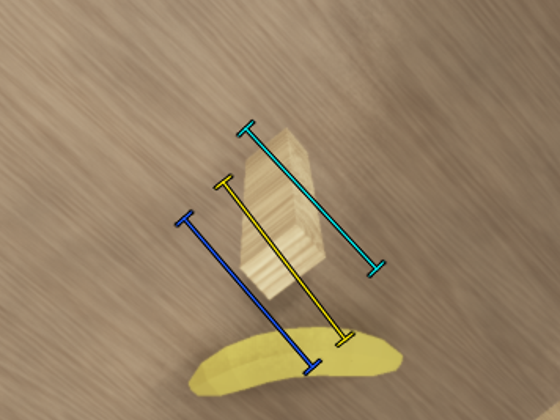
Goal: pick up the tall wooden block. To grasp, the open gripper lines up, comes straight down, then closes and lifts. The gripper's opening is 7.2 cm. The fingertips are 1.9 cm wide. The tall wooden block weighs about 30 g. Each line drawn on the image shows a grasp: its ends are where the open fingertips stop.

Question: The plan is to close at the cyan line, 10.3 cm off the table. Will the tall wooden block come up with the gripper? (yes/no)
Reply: yes
